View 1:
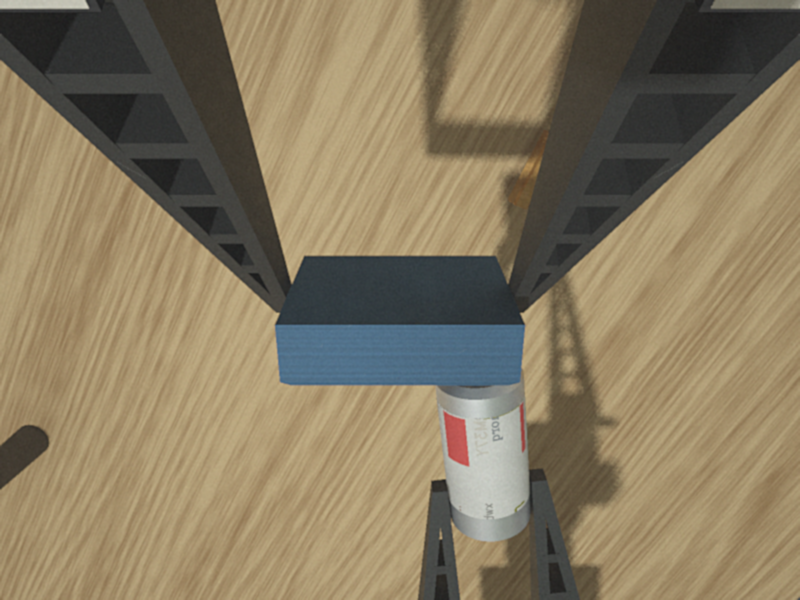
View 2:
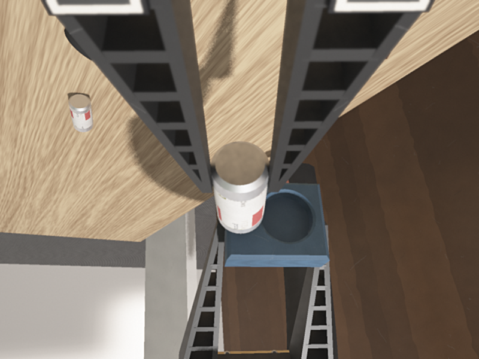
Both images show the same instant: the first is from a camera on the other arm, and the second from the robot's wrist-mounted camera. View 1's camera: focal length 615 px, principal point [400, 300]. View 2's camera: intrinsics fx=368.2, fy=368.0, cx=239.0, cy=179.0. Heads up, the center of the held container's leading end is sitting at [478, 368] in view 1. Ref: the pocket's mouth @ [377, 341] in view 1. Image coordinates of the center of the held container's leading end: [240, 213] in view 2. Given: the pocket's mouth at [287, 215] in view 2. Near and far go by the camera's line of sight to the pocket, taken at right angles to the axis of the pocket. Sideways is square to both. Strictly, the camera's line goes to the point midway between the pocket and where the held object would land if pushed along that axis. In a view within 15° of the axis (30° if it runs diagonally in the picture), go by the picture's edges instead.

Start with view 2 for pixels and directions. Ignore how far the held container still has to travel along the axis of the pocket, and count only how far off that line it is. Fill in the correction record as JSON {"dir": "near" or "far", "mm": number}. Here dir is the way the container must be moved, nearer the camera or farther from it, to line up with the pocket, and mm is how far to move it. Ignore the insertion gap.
{"dir": "far", "mm": 13}
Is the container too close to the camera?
Yes.
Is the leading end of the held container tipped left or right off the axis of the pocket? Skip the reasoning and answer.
right
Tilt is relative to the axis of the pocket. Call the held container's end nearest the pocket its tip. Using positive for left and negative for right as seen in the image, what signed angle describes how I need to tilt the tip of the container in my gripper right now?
7°
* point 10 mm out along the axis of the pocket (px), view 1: [377, 375]
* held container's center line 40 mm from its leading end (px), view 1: [488, 490]
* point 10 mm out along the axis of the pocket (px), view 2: [292, 208]
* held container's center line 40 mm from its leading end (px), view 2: [240, 175]
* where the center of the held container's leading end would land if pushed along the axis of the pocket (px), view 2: [238, 217]
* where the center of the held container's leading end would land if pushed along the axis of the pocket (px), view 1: [479, 344]
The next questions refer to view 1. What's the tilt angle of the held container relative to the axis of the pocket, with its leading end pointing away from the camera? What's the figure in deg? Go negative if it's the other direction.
-1
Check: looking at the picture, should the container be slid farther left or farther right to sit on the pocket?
Farther left
